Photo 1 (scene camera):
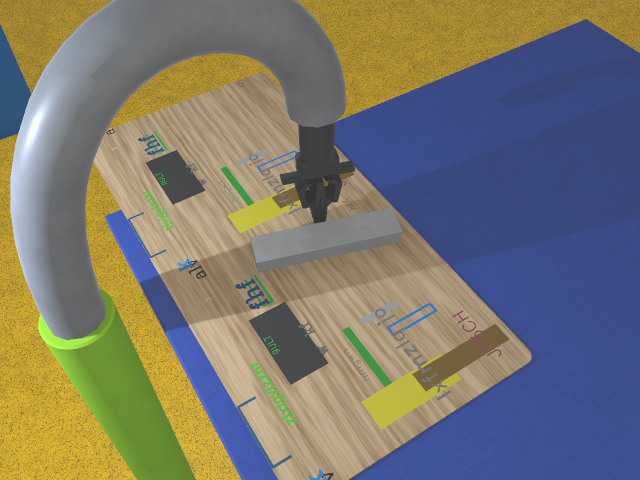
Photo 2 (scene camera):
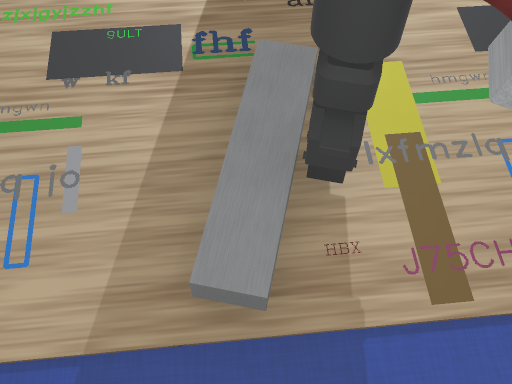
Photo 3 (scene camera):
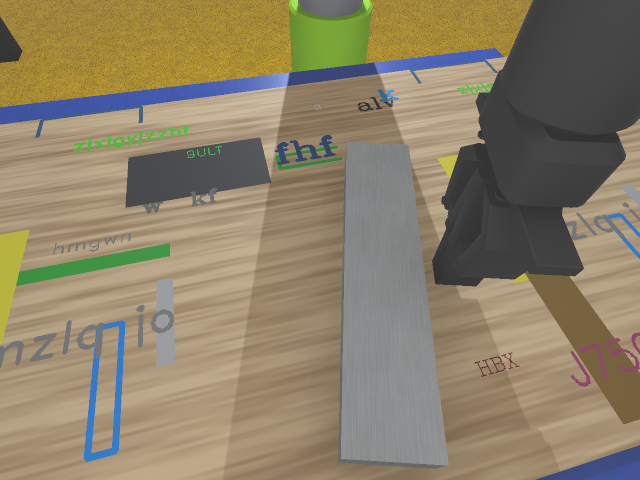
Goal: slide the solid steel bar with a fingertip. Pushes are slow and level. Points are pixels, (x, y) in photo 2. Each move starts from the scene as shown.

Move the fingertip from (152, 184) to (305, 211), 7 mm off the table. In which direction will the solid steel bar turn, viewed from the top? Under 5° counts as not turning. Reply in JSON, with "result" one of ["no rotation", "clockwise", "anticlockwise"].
{"result": "anticlockwise"}

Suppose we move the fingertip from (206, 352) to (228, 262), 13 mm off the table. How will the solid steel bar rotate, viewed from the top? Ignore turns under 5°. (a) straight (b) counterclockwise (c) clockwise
a

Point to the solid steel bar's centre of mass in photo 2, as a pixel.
(261, 158)

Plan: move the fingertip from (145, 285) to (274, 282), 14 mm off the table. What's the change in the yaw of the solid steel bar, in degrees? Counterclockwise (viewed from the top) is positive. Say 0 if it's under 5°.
25

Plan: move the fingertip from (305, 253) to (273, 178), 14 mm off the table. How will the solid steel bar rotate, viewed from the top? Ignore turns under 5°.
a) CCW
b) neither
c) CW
c

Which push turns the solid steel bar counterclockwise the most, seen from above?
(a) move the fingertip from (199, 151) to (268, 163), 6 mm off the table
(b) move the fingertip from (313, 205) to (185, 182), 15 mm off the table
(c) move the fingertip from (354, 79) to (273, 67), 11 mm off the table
(c)

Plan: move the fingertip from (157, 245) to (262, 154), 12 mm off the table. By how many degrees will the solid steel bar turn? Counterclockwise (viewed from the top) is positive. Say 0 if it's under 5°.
10

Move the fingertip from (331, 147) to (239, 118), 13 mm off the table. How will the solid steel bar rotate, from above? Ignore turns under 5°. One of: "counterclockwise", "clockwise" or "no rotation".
counterclockwise
